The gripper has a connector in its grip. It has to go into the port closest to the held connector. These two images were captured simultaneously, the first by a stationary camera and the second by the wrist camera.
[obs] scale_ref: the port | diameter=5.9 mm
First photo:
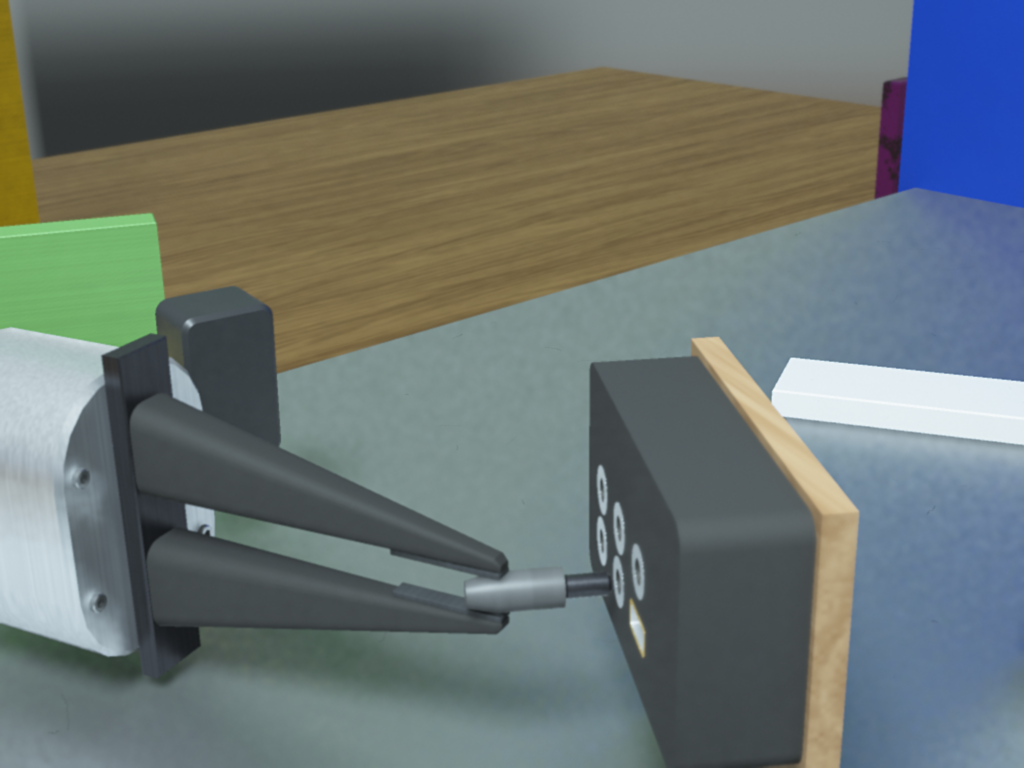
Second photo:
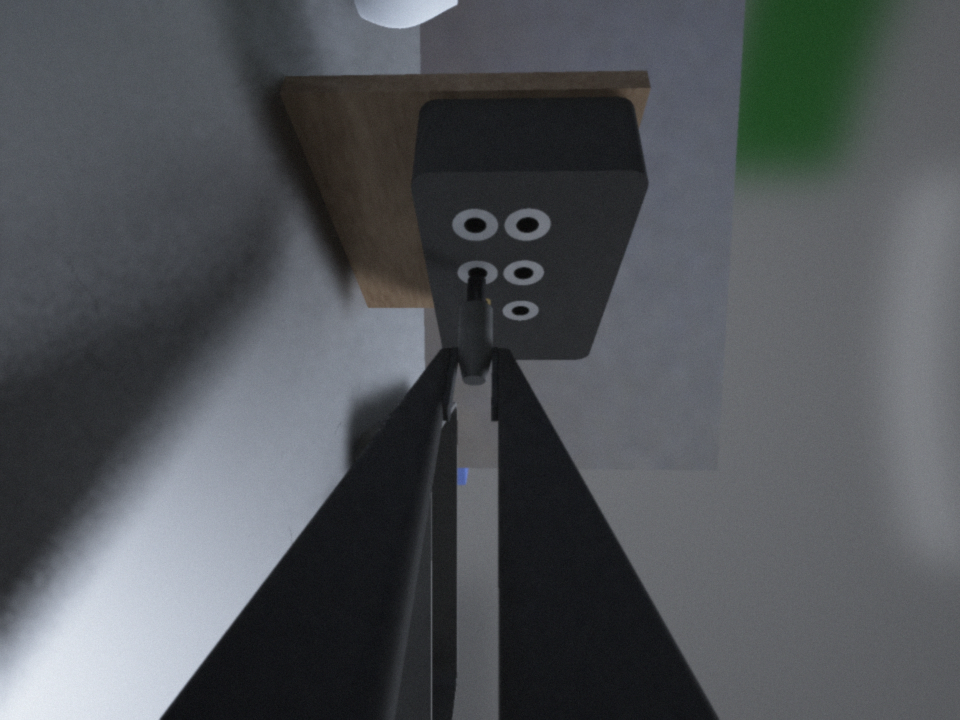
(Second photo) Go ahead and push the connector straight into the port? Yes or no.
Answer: Yes. It's lined up and straight, so slide it straight in.
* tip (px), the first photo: (610, 583)
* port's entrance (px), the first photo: (618, 581)
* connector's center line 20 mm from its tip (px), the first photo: (523, 589)
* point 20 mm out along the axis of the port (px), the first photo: (531, 588)
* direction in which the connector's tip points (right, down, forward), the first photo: [0.99, -0.06, 0.11]
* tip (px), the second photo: (476, 278)
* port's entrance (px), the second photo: (477, 273)
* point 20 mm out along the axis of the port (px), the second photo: (476, 331)
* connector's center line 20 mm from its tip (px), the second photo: (475, 337)
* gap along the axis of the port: 1.9 mm
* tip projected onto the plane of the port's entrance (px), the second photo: (477, 273)
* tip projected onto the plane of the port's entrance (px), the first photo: (618, 582)
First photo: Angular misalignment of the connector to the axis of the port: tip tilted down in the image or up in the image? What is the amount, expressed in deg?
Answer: 0°
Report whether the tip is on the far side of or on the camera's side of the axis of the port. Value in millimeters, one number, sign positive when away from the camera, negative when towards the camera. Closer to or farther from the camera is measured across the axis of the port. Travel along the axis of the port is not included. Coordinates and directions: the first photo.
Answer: 0.1
